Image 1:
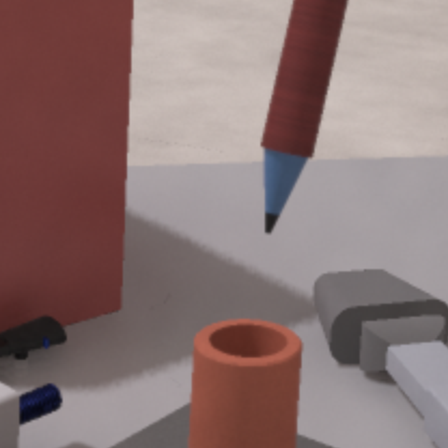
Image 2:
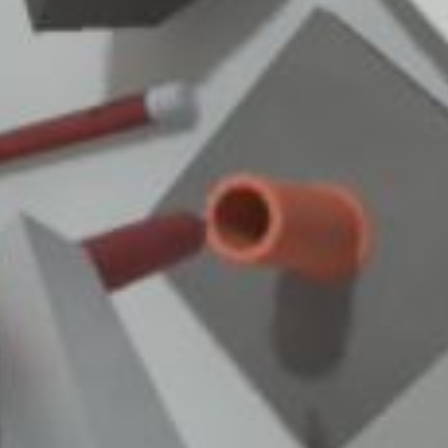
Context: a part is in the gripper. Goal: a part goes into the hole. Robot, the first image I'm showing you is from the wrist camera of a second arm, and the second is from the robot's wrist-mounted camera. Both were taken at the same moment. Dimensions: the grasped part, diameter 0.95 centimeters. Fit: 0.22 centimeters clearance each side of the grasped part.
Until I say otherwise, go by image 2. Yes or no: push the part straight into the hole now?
No. Swing the part's rear end 10° toward the top of the picture and 14° to the far side, pivoting on its leading end. Move the part 2.4 mm toward the top of the picture and 3.6 mm to the far side. Then push it straight in.
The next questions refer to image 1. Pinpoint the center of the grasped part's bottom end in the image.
x=267, y=233
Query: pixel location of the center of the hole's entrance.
x=248, y=340
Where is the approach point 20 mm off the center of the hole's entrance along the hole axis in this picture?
x=254, y=233
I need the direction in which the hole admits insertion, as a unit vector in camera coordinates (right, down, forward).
[-0.07, 0.98, 0.21]
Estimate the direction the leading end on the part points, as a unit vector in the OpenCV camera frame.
[-0.22, 0.97, -0.04]
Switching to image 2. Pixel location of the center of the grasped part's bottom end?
x=207, y=224
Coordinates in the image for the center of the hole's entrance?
x=241, y=217
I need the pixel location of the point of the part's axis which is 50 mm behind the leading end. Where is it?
x=104, y=263
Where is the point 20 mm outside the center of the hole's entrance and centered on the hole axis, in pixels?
x=190, y=209
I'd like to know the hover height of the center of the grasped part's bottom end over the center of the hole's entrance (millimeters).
18.8 mm
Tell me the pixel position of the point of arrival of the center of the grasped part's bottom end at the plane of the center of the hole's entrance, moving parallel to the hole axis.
x=254, y=231
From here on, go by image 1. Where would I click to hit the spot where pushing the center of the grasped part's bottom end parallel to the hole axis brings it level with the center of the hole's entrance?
x=261, y=332
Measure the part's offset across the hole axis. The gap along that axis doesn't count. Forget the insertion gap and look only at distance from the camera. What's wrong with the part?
Too far from the camera.
